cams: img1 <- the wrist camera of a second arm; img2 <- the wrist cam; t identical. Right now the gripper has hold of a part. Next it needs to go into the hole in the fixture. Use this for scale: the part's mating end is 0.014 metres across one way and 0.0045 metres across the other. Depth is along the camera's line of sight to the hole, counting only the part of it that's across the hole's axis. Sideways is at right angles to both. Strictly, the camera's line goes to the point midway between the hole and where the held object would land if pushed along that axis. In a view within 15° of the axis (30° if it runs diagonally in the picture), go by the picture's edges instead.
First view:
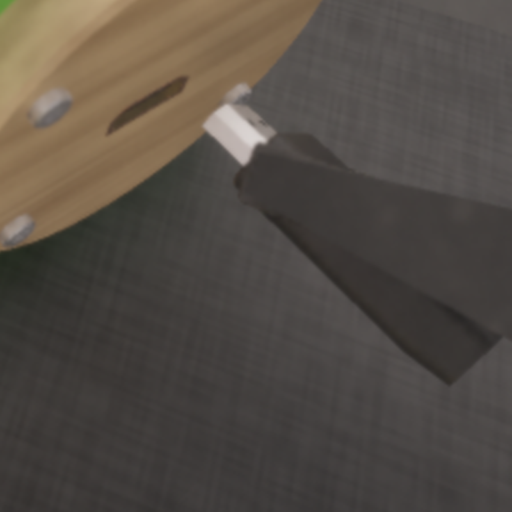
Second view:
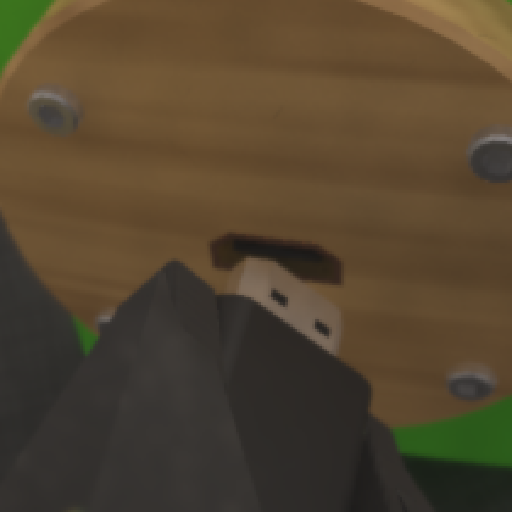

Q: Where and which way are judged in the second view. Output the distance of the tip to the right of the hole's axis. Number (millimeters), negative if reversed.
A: +3.4
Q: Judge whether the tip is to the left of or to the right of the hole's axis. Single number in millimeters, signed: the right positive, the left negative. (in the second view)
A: +3.4
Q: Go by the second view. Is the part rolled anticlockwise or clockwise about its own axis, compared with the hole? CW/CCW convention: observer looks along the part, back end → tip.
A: Clockwise
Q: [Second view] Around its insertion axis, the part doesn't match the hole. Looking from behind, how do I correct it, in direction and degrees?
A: Counter-clockwise by 44°
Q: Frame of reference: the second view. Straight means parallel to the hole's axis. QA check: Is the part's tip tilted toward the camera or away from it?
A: The tip is tilted 3° away from the camera.
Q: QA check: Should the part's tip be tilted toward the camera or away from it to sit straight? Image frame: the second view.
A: The tip should be tilted 3° toward the camera.
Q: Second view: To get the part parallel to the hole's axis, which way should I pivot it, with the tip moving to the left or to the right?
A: Right
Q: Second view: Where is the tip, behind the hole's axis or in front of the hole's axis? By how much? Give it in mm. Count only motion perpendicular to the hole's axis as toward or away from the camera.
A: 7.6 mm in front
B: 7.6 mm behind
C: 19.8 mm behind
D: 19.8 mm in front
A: A
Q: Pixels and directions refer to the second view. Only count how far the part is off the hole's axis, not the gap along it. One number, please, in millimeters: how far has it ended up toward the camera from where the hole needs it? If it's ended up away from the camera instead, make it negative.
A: +7.6 mm
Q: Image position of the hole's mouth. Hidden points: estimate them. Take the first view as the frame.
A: (148, 102)
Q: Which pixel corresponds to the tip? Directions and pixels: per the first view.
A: (226, 114)
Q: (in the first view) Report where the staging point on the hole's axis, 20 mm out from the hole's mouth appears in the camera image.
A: (234, 200)
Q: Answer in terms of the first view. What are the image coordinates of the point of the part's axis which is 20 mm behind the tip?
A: (329, 211)
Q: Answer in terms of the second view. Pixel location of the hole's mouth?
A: (274, 257)
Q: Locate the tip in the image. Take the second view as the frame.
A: (294, 292)
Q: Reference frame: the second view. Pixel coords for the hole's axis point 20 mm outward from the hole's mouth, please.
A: (227, 390)
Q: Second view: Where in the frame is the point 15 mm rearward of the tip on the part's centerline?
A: (265, 402)
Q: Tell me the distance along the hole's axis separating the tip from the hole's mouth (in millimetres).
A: 10.1
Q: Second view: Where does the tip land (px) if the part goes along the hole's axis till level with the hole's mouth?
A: (315, 227)
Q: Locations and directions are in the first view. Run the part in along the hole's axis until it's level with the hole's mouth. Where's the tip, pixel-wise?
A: (182, 67)
